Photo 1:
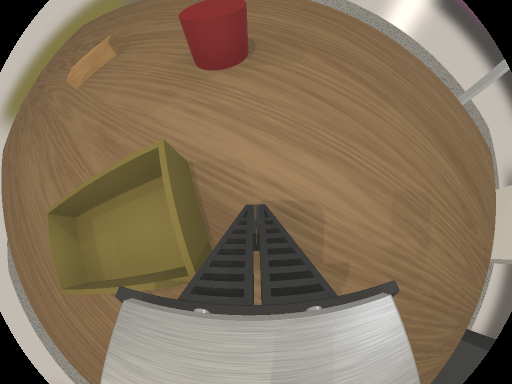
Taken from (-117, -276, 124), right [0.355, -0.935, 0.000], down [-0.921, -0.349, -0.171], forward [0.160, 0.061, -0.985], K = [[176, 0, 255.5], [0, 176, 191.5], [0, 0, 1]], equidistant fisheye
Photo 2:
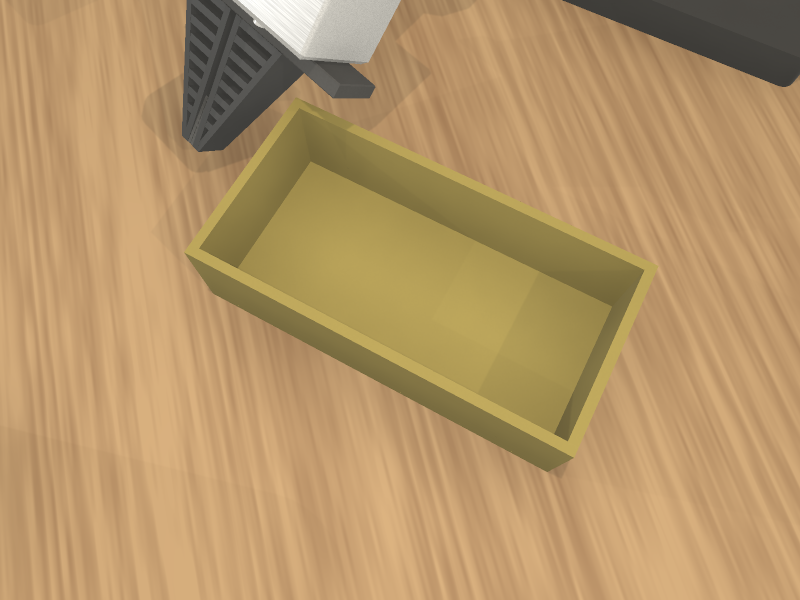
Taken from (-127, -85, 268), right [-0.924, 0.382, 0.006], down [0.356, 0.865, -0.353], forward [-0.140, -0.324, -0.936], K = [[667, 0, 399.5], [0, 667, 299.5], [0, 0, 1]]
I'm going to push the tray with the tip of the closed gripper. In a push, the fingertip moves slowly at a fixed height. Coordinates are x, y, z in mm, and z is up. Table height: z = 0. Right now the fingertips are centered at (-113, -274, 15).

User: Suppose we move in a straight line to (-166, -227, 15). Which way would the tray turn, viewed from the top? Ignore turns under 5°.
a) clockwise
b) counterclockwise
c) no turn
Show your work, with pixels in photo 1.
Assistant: The push goes from (255, 213) to (162, 259).
In photo 1, it goes mostly left.
The center of mass is at (111, 236).
The push's line passes below the center of mass.
Pushing left, below the center of mass, turns it clockwise.
Answer: a

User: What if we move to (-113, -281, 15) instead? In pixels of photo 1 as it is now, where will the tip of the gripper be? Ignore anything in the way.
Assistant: (264, 218)

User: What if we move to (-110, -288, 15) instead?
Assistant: (278, 218)

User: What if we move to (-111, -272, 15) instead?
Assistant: (252, 209)

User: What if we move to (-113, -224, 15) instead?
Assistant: (185, 185)

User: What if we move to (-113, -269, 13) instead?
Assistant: (246, 210)
